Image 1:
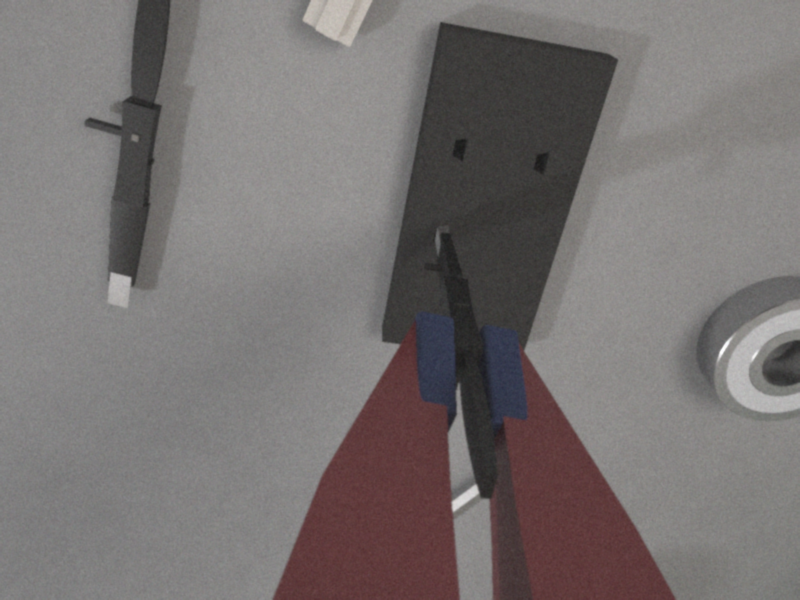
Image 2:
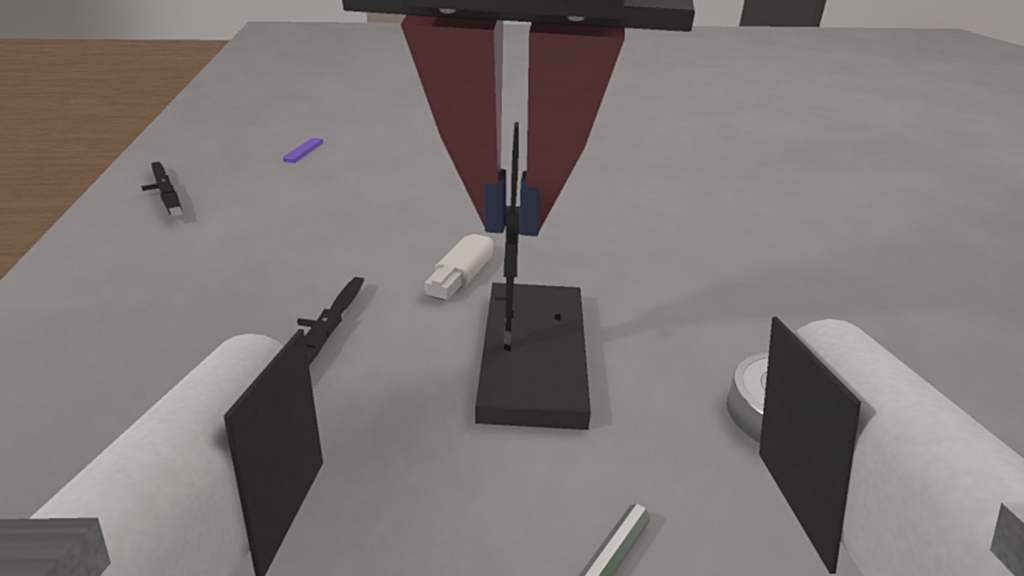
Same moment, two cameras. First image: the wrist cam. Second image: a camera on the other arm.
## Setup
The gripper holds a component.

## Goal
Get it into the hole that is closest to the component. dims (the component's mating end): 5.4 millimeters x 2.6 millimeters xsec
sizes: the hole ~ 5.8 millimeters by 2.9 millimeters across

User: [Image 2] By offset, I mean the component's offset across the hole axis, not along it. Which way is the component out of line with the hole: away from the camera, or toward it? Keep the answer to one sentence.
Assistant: It is out of line away from the camera.
